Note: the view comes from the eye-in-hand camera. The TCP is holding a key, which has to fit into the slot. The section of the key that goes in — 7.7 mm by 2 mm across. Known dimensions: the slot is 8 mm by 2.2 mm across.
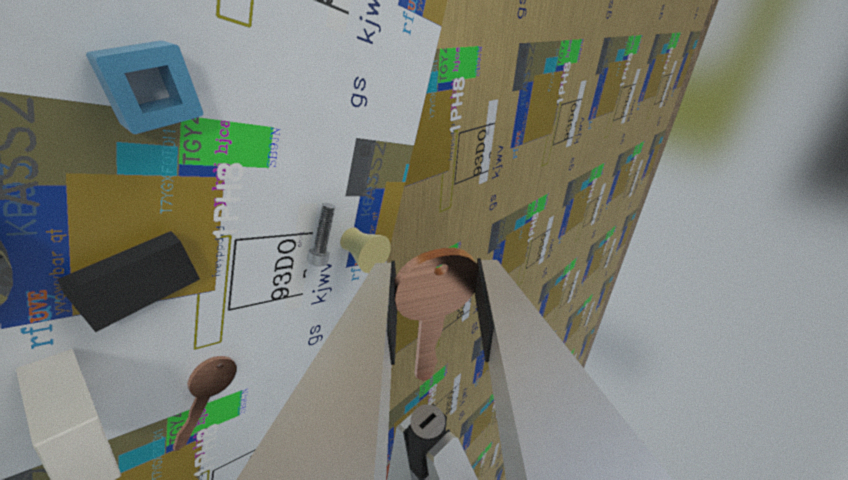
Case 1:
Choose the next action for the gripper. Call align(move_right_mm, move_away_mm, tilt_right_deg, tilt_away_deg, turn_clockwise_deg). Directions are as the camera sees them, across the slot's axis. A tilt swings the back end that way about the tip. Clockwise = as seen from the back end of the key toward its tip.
align(1.3, -1.1, -3, 0, -24)

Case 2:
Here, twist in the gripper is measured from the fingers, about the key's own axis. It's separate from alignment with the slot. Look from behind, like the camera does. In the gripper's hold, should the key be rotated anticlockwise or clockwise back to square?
It should be rotated clockwise by 18 degrees.

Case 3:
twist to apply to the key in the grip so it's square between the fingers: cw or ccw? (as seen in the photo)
cw

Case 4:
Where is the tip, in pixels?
(425, 377)

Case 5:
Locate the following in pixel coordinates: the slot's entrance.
(427, 420)

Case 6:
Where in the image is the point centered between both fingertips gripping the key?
(436, 276)

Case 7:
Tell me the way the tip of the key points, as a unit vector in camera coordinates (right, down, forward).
[-0.07, 0.78, 0.63]

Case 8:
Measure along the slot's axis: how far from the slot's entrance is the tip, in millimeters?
28.6 mm

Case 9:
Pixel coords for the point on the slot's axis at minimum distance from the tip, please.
(428, 380)

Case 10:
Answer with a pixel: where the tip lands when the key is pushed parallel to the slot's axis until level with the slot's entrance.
(424, 417)
